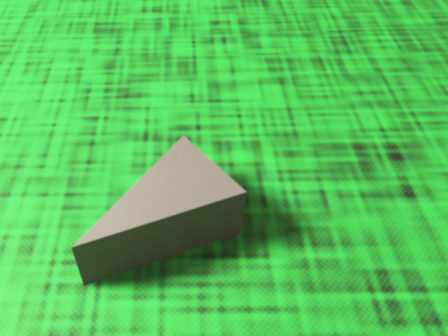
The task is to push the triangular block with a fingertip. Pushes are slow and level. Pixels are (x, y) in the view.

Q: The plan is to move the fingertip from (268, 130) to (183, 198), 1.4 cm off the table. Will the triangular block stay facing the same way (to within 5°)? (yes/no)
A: yes
